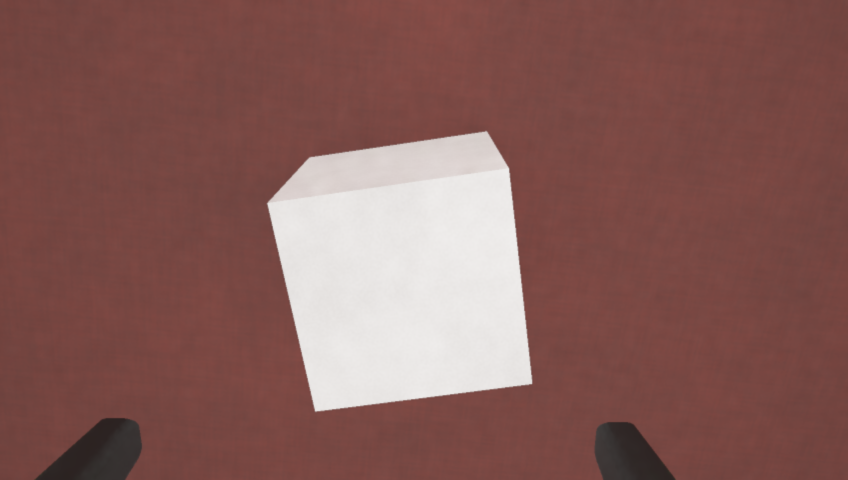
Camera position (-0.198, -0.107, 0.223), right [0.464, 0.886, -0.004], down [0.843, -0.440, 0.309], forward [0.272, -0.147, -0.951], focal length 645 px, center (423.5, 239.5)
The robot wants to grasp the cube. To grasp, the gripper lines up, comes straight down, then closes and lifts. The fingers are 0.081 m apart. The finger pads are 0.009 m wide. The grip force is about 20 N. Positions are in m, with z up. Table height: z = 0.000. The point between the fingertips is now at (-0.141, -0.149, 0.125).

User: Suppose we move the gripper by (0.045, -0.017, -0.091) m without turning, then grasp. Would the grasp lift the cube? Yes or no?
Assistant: No

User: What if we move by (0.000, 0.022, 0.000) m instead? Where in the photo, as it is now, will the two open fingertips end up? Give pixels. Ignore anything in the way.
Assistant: (246, 385) and (714, 389)

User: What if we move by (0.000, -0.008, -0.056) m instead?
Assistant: (207, 319) and (515, 322)

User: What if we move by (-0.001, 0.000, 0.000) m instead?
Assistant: (135, 431) and (592, 435)
